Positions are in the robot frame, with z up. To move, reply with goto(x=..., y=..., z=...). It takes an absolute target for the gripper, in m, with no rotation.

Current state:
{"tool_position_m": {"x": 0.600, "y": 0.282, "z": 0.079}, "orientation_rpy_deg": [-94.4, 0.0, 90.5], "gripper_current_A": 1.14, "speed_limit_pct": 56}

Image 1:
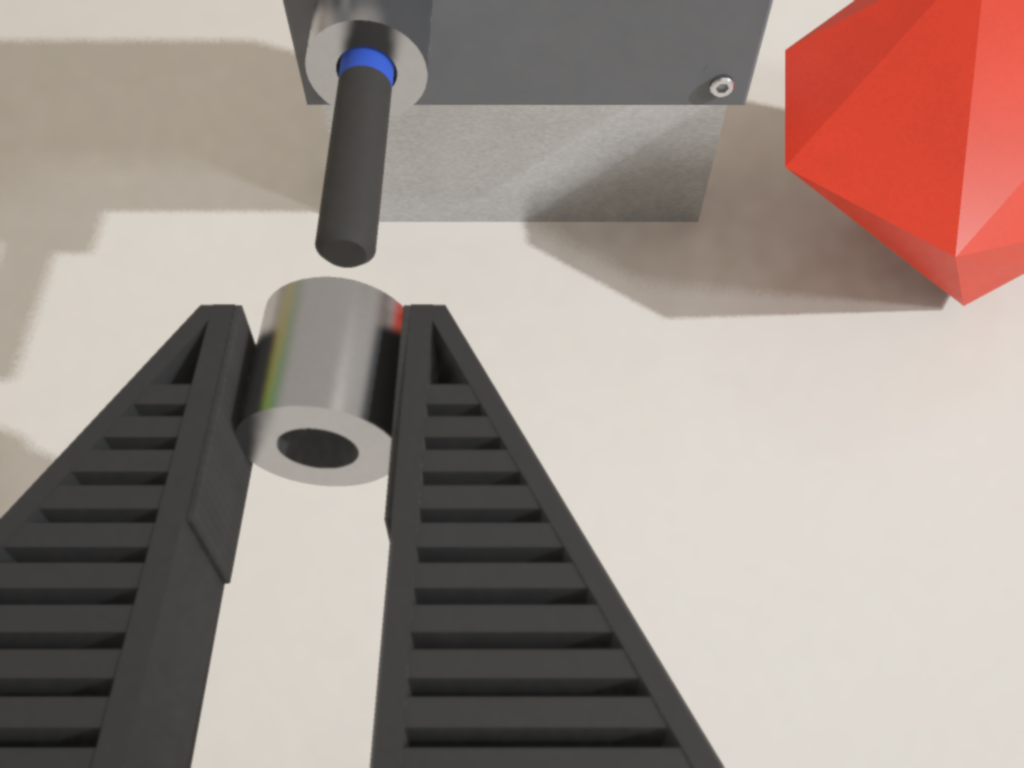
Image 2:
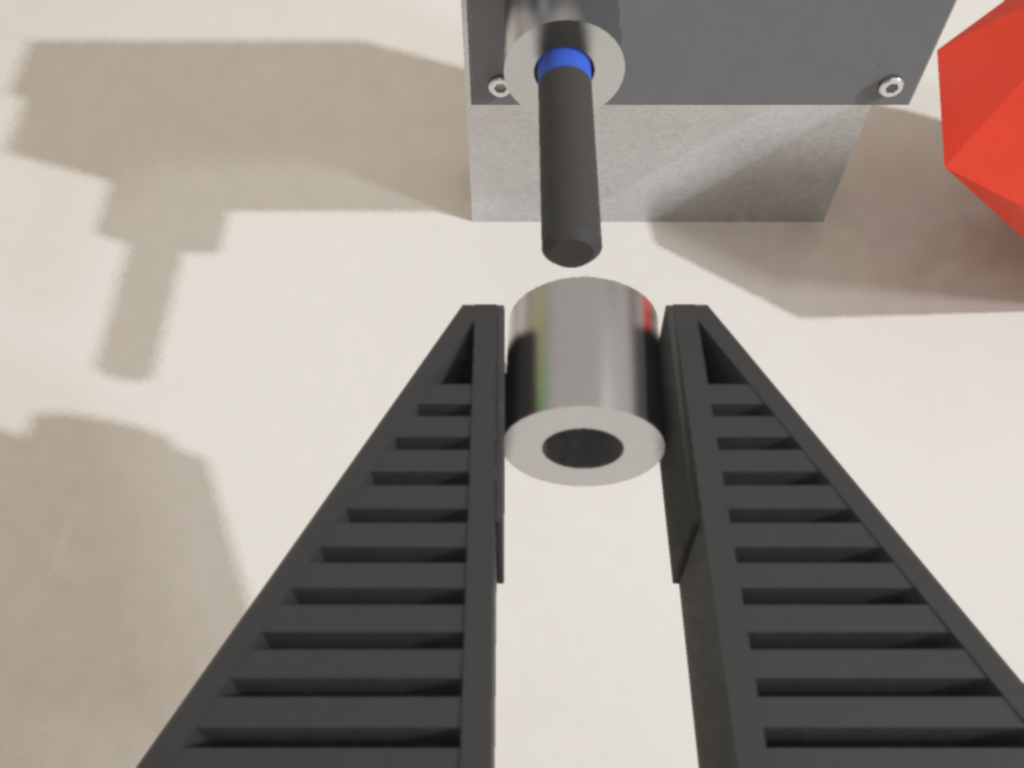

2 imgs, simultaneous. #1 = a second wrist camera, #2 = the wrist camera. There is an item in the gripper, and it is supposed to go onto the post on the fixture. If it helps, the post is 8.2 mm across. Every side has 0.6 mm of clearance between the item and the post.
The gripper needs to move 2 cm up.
goto(x=0.600, y=0.282, z=0.099)
